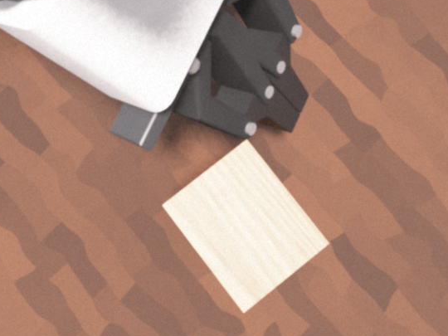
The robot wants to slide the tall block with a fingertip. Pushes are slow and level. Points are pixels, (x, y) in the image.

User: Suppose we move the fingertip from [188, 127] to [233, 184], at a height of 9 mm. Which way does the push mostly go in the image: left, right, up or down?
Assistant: down

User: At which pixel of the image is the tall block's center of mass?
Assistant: [230, 215]

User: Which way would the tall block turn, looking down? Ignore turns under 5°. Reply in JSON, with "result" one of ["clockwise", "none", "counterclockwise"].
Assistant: {"result": "clockwise"}
